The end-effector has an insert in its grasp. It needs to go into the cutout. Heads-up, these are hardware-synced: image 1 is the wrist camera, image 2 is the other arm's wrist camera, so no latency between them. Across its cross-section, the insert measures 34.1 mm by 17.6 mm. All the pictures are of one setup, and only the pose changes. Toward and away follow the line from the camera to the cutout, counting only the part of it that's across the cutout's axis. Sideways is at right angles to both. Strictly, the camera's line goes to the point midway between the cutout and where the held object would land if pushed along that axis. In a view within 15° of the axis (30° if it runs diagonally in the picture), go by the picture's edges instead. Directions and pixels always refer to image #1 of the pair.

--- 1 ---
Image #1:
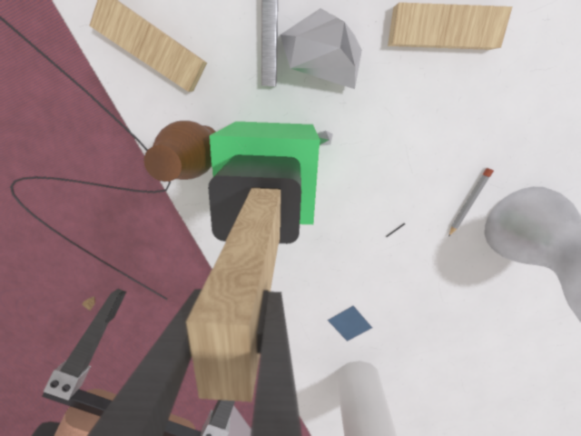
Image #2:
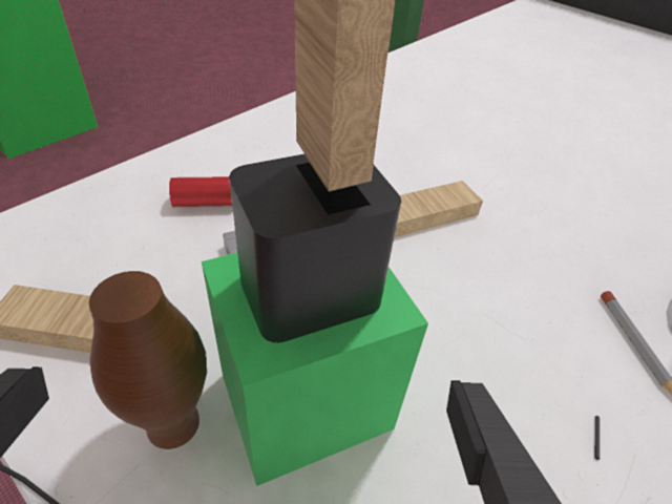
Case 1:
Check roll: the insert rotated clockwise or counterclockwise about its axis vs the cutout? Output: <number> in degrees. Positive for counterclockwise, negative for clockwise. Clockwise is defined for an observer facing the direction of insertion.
0
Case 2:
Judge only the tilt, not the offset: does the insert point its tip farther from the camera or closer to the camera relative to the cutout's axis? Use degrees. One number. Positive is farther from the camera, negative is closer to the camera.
-2
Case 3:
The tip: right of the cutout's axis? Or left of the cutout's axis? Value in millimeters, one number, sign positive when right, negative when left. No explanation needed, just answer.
+0.2
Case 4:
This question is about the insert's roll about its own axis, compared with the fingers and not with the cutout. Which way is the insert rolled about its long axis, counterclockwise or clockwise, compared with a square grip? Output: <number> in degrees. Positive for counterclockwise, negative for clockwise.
0
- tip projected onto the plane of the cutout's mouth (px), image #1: x=267, y=208

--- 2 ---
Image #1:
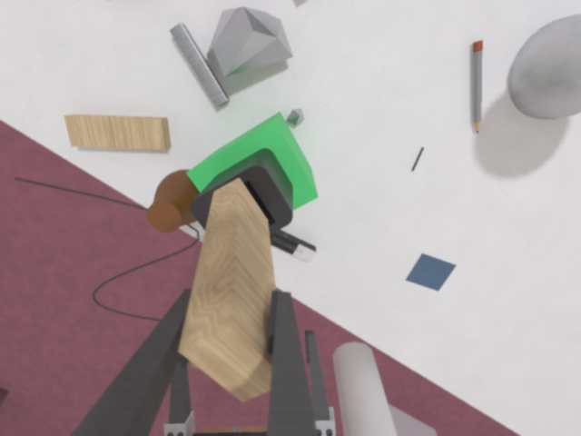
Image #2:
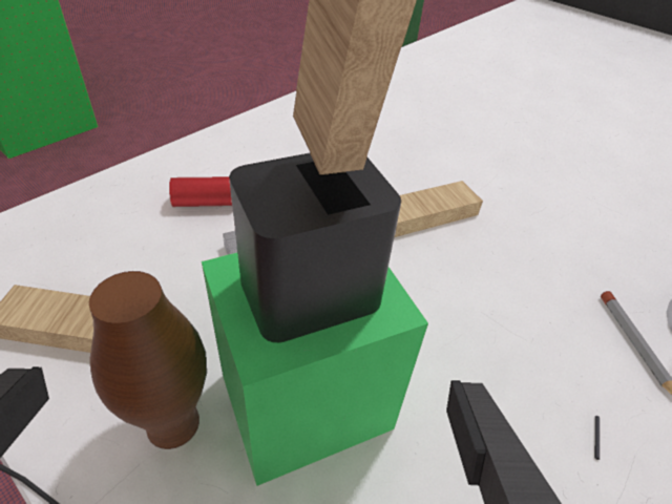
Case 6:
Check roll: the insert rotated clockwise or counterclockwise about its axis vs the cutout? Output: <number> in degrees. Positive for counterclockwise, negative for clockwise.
-2
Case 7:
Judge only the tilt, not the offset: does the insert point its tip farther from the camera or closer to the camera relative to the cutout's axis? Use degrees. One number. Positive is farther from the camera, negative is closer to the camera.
-3
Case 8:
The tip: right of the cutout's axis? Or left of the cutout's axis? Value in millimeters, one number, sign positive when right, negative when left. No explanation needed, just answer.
-6.1
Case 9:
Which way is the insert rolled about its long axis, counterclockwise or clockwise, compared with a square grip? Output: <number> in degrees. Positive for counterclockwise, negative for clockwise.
+29
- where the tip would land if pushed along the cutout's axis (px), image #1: x=245, y=198

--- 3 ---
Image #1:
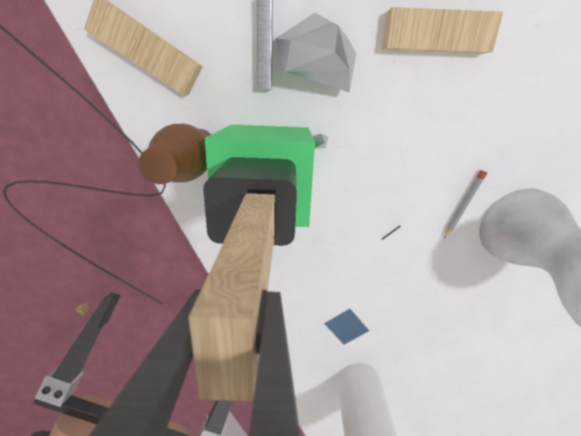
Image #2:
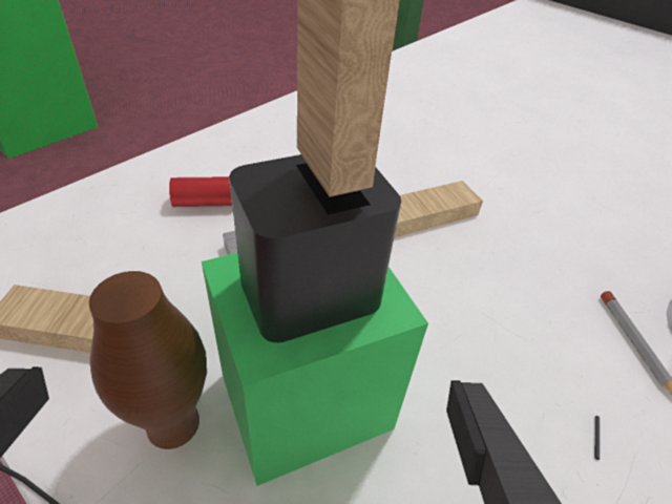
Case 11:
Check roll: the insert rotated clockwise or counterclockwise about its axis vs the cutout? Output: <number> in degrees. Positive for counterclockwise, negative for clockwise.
0
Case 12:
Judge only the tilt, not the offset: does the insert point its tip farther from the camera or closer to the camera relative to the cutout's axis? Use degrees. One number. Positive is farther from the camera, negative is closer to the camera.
0
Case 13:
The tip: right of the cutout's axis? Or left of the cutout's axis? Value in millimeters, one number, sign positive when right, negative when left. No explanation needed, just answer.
0.0
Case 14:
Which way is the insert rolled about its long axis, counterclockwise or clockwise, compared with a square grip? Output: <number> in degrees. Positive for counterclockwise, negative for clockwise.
0
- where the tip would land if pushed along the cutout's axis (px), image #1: x=261, y=214
